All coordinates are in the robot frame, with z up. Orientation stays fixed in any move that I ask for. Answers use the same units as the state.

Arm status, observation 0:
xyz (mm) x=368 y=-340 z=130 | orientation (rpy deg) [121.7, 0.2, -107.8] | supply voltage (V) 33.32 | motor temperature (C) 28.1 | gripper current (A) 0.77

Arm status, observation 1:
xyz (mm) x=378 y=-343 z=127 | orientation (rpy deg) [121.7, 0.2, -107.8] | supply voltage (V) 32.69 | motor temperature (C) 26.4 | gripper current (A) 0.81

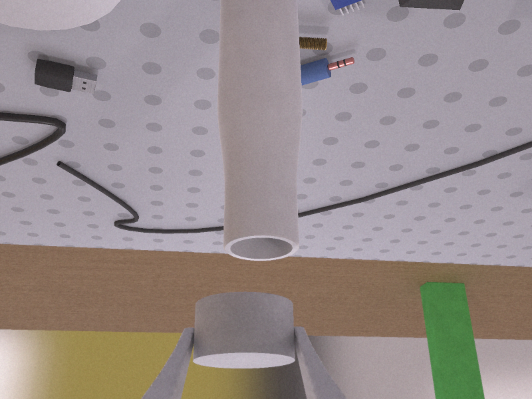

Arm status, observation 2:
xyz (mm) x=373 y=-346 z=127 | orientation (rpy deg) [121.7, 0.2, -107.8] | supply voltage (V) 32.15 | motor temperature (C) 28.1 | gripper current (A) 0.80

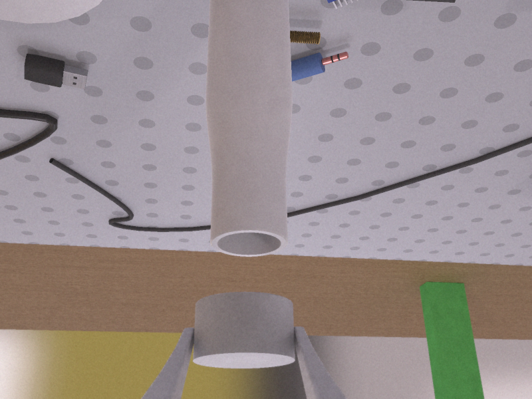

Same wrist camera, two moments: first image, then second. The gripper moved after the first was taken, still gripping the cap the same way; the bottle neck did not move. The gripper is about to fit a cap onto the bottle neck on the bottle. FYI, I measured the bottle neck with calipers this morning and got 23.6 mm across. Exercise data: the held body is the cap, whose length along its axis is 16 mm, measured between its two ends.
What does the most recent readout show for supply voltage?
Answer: 32.15 V
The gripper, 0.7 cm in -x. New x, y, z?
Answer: x=366 y=-346 z=127
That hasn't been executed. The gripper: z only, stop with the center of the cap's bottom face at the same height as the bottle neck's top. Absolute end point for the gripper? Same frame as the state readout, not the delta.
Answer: x=373 y=-346 z=109
